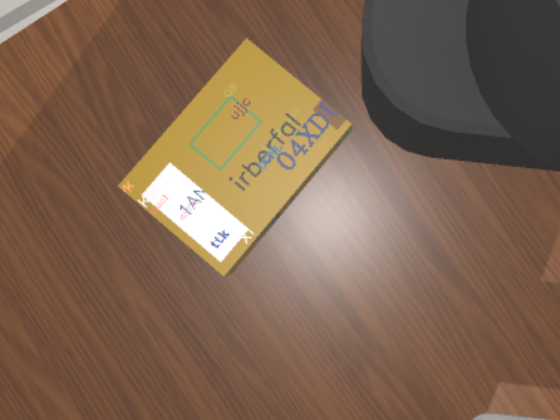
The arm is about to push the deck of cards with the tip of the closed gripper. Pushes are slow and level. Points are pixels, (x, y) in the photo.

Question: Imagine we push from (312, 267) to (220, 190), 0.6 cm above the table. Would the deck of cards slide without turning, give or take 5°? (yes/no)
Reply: no
